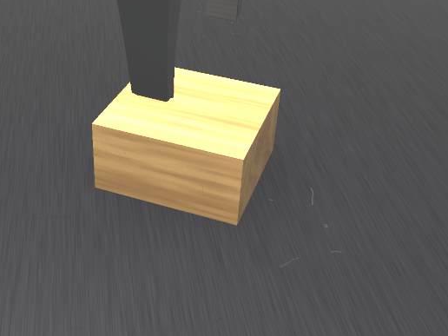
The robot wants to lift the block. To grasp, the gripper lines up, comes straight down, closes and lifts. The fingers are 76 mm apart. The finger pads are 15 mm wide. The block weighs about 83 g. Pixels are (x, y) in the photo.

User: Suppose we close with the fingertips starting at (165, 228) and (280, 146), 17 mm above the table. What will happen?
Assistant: A finger hits the block on the way in.
